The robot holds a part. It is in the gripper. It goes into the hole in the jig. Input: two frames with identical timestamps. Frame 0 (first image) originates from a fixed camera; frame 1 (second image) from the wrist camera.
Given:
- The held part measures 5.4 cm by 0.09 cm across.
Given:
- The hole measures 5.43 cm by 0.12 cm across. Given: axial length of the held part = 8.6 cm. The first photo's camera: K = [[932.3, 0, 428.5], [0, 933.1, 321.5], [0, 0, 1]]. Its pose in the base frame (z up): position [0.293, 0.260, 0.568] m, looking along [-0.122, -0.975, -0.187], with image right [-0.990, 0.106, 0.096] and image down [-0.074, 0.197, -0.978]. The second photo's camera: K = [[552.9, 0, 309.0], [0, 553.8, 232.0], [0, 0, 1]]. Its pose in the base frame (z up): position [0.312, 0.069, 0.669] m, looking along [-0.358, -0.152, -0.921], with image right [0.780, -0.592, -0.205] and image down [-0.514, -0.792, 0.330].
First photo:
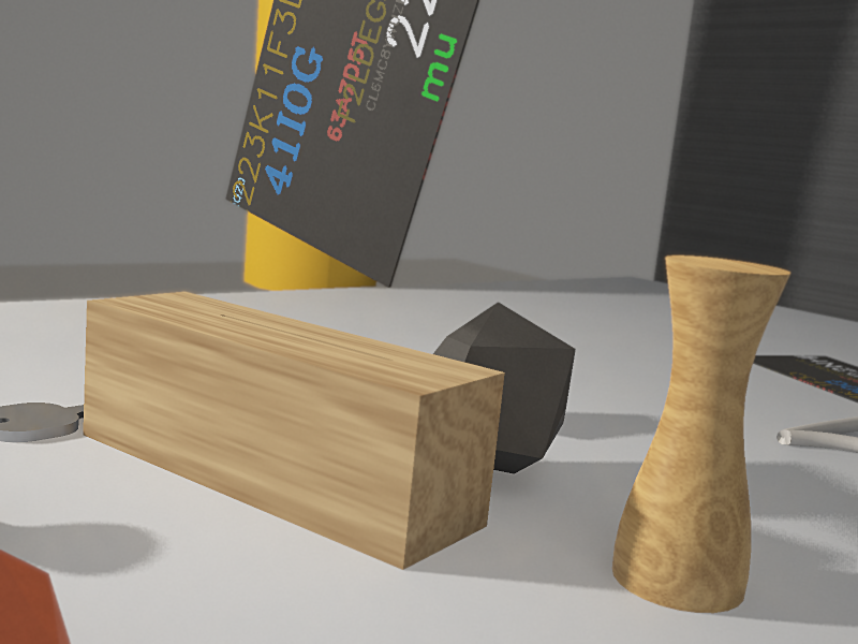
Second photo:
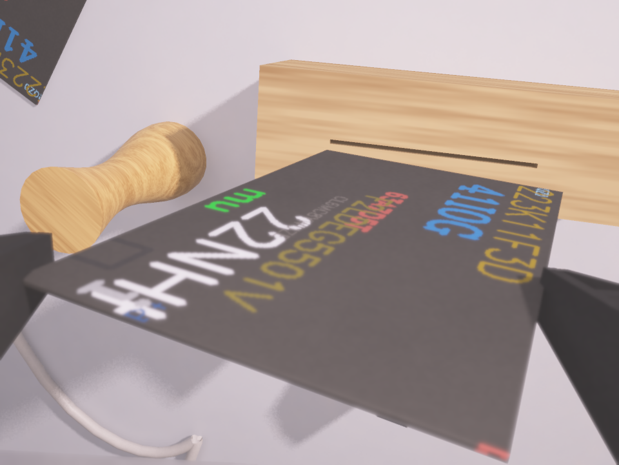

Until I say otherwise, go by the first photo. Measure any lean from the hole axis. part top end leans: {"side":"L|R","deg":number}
{"side":"R","deg":11}

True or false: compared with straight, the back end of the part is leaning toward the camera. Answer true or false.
true

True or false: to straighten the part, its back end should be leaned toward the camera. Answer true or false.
false
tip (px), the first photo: (303, 241)
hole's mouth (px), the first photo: (301, 336)
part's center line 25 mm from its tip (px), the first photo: (331, 136)
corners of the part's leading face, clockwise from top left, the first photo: (228, 201), (231, 201), (386, 285), (383, 285)
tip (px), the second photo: (435, 170)
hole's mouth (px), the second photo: (430, 153)
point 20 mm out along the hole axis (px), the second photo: (430, 170)
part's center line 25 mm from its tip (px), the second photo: (402, 197)
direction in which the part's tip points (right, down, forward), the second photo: [0.44, -0.30, 0.85]
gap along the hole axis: 22.3 mm
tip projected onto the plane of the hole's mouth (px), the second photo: (434, 151)
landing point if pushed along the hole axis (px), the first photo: (296, 335)
